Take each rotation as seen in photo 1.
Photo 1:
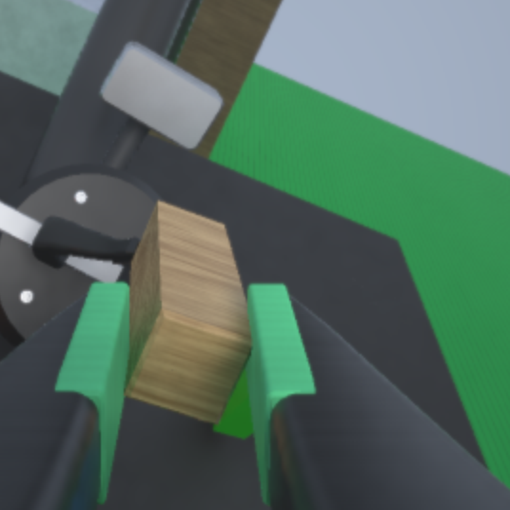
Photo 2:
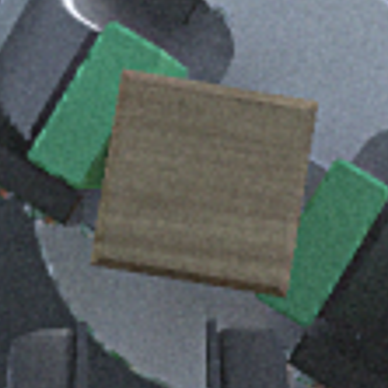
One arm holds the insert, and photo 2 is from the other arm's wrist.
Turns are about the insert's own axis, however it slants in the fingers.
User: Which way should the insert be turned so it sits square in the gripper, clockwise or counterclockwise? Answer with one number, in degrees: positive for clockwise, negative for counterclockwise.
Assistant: -22
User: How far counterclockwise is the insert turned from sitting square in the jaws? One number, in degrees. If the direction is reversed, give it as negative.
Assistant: -22
